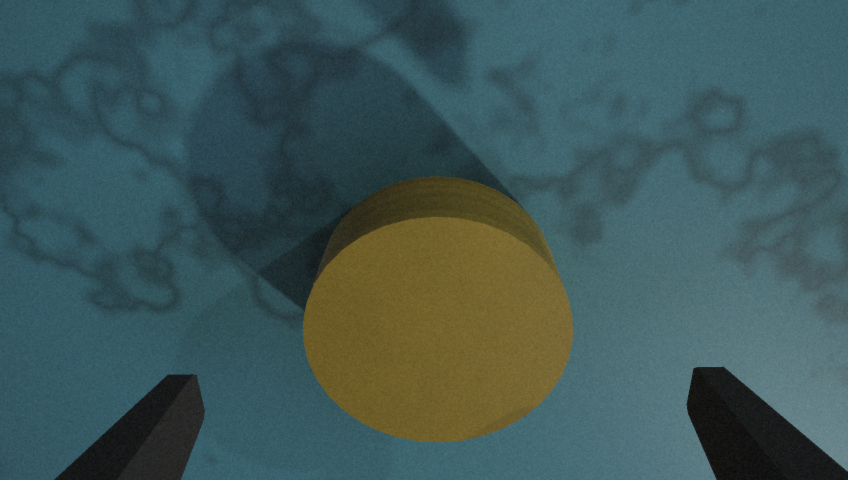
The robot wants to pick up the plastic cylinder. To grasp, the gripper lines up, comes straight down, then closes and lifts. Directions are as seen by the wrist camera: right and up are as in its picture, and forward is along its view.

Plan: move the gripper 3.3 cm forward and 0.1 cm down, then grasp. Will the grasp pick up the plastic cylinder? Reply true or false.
true

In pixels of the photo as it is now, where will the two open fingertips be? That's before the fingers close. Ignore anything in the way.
[245, 365] and [637, 360]

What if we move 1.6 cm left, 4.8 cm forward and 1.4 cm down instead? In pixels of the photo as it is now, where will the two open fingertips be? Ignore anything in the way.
[203, 401] and [559, 396]
